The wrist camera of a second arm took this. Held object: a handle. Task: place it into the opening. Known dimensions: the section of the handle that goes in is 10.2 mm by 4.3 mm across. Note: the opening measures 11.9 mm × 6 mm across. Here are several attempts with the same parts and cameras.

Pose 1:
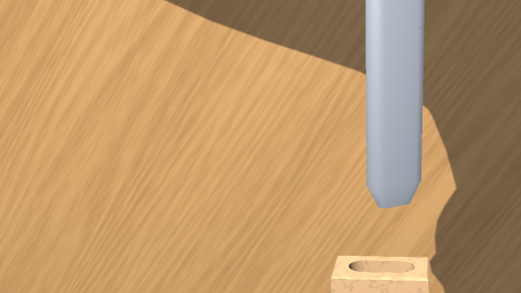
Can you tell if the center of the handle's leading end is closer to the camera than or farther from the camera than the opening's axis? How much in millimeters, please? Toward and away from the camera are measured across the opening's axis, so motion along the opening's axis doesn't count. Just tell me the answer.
farther, 0.4 mm
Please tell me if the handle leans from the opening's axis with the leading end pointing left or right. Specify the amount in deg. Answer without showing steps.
0°
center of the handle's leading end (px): (394, 204)
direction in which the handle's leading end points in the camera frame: [0.00, 0.91, 0.40]

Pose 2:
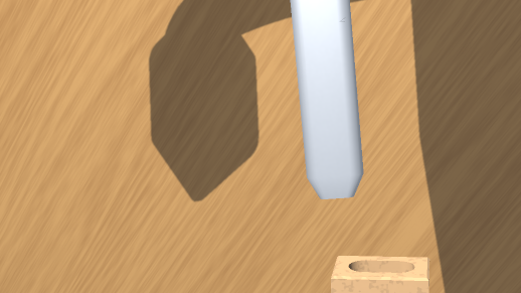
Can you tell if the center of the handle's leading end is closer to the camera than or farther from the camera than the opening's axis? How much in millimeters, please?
farther, 4.2 mm
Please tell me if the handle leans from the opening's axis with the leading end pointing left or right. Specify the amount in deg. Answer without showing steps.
right, 4°
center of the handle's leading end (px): (337, 197)
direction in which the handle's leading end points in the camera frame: [0.08, 0.98, 0.21]

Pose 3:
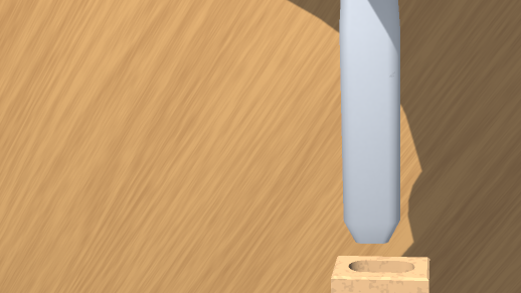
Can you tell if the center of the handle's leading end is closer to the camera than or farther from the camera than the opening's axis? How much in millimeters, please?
farther, 4.5 mm
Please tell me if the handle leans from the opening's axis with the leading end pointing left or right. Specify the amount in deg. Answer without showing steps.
0°
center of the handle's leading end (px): (372, 241)
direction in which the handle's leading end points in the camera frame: [0.01, 0.94, 0.35]

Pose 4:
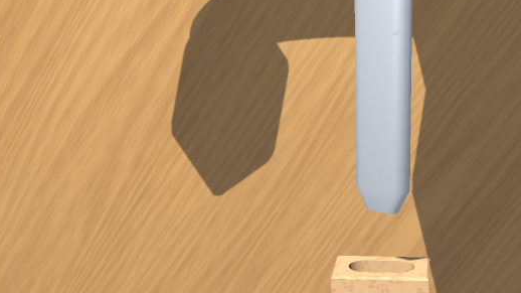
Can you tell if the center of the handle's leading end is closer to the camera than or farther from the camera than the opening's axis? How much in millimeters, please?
closer, 1.7 mm
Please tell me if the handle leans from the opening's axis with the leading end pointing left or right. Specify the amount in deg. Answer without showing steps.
0°
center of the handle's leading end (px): (382, 210)
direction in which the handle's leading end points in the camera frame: [0.00, 0.94, 0.34]

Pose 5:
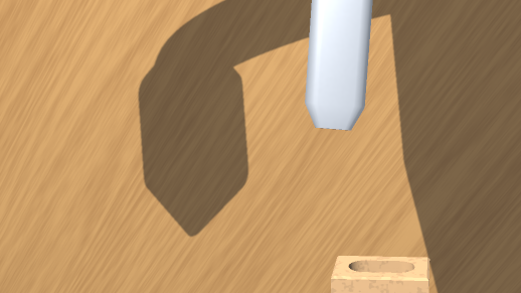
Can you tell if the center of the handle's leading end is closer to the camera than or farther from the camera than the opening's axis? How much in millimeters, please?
farther, 0.7 mm
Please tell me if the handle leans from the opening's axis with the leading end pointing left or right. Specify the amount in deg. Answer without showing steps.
left, 5°
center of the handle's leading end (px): (333, 129)
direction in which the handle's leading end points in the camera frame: [-0.08, 0.99, 0.12]

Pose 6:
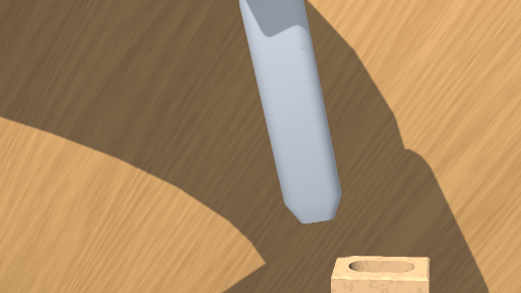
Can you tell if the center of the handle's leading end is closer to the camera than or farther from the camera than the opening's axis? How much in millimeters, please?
farther, 0.6 mm
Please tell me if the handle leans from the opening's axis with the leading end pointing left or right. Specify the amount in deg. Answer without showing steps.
right, 10°
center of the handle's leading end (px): (317, 219)
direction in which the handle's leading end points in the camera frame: [0.17, 0.90, 0.41]

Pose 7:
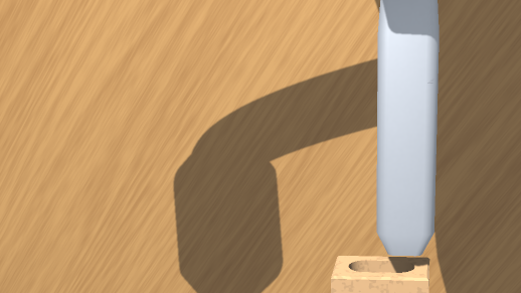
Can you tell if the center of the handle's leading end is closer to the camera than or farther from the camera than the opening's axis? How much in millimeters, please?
0.0 mm
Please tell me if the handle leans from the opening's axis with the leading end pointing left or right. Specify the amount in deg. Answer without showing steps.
0°
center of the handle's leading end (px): (405, 253)
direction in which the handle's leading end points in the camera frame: [-0.01, 0.96, 0.28]

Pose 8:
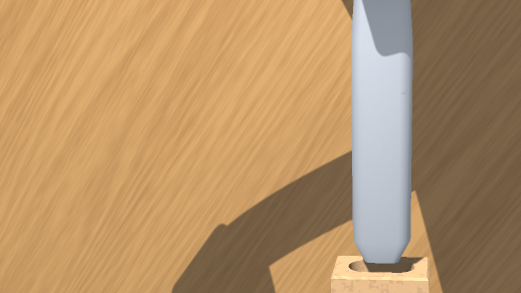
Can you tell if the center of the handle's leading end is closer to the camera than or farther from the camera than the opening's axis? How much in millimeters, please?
0.0 mm
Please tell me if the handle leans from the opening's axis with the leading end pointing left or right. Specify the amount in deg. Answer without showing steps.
0°
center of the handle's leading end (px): (381, 260)
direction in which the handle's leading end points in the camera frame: [0.00, 0.94, 0.34]
